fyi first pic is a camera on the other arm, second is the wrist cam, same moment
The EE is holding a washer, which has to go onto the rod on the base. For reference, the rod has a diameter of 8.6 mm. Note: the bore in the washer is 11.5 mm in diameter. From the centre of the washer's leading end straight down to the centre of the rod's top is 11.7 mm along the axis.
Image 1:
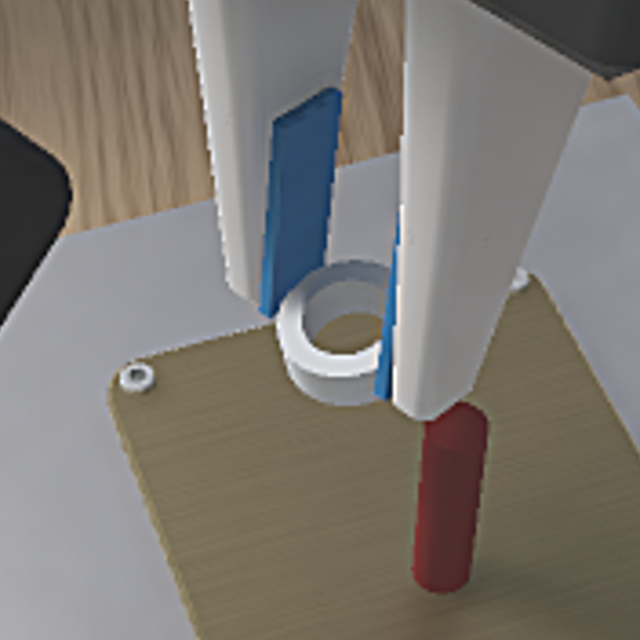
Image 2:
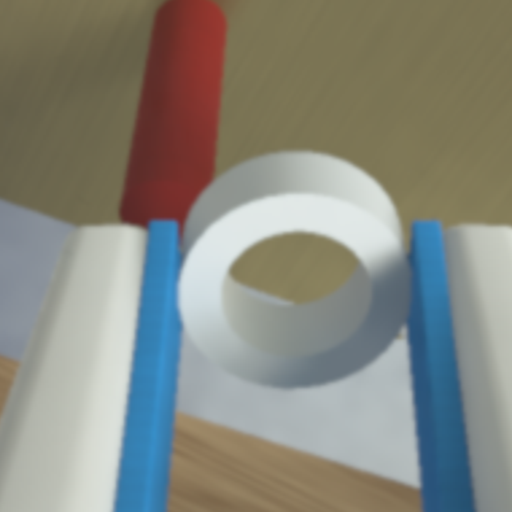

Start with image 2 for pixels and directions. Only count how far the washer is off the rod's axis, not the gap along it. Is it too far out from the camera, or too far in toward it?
Too far in toward the camera, 8 mm.
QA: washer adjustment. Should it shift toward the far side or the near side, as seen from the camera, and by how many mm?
Far side, 8 mm
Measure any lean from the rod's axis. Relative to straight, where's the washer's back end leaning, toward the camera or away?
It's leaning toward the camera.
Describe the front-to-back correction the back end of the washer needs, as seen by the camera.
Leaning away from the camera
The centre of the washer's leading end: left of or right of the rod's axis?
right
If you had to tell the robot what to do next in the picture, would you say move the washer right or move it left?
I'd say move it left.
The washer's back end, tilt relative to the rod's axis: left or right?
right
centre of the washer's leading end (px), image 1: [354, 349]
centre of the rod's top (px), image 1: [456, 425]
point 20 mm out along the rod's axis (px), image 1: [467, 320]
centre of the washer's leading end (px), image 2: [292, 246]
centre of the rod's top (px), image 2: [164, 214]
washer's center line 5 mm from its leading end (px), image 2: [295, 282]
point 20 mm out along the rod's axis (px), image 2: [141, 388]
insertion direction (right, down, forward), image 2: [0.00, -0.59, 0.81]
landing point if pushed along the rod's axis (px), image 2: [292, 153]
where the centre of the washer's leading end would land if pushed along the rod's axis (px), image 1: [352, 409]
